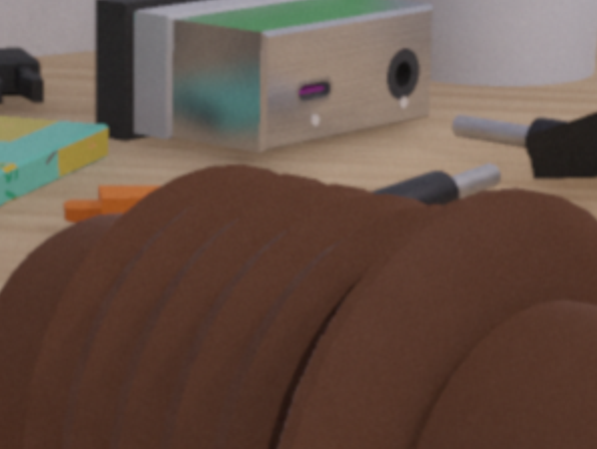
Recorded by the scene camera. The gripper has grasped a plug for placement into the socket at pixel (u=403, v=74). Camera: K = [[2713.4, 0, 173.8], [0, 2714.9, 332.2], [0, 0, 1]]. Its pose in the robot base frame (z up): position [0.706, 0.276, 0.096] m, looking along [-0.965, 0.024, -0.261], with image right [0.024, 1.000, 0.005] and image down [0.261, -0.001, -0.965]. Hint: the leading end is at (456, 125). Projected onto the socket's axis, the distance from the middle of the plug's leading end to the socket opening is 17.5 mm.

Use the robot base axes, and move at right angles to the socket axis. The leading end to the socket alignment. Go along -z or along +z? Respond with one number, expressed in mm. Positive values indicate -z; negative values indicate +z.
-6.3

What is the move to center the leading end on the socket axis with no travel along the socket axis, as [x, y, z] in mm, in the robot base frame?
[-4.5, 4.5, 6.3]

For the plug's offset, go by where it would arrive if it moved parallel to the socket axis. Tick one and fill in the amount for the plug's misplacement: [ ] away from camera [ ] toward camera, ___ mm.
Toward camera, 4.8 mm

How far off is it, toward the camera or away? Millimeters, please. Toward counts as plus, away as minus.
+4.8 mm

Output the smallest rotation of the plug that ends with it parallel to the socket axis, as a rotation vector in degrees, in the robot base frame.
[0, 0, 0]
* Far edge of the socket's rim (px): (410, 75)
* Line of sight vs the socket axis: 52°
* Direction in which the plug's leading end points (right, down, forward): [-0.72, -0.18, 0.67]
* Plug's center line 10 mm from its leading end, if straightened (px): (501, 133)
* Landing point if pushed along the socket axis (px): (380, 112)
